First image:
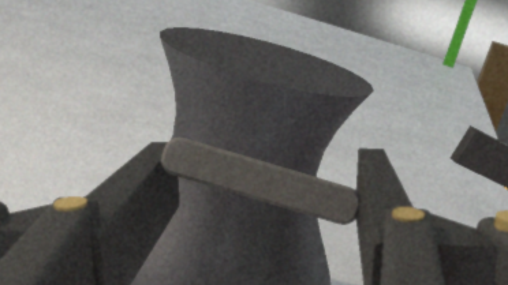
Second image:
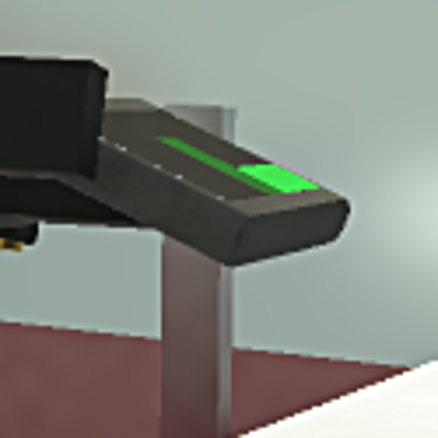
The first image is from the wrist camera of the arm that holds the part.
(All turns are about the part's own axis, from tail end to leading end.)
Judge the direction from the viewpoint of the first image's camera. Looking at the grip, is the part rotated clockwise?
Yes

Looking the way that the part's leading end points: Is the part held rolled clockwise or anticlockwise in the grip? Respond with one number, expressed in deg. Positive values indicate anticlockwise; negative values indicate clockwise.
-15

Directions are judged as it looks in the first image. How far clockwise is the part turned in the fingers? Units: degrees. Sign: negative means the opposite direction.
15
